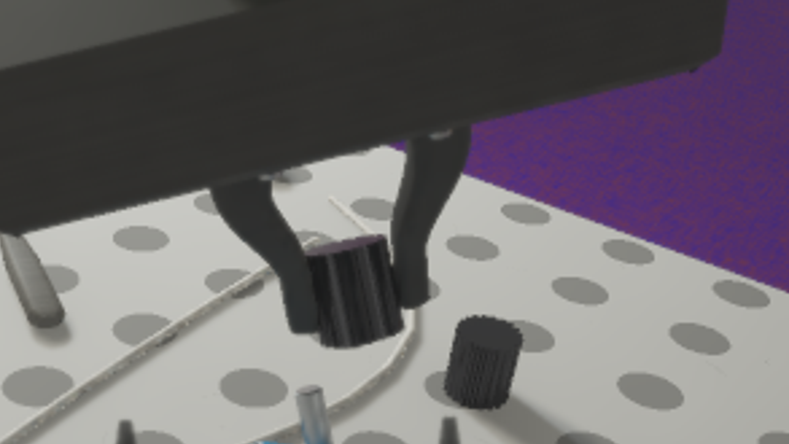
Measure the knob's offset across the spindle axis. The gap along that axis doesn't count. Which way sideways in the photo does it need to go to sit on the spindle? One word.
left
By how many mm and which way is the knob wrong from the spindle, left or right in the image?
16 mm right
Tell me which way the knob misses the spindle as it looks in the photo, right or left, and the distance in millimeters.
Right, 16 millimeters
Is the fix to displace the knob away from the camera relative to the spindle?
No
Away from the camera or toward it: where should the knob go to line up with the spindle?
Toward it
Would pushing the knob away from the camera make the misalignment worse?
Yes
